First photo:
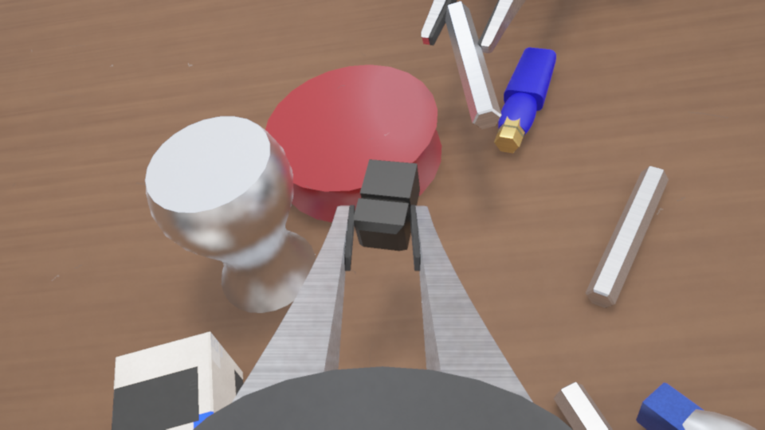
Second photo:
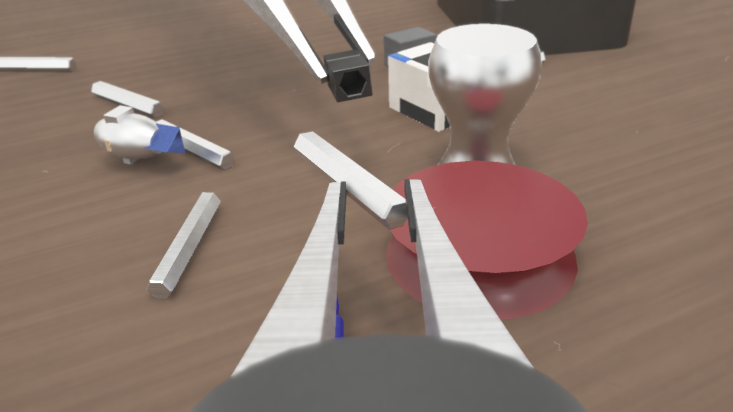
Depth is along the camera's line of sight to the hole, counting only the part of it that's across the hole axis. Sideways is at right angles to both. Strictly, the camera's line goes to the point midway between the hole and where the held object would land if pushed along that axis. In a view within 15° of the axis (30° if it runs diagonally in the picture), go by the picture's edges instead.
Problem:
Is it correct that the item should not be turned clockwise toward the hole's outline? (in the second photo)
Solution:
Yes
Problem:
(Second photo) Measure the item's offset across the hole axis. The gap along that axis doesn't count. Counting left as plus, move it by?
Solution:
-25.3 mm
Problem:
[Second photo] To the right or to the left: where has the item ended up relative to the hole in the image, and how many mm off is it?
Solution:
To the left, 25.3 mm
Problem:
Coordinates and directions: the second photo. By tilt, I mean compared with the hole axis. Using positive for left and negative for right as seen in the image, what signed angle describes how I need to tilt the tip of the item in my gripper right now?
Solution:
-17°
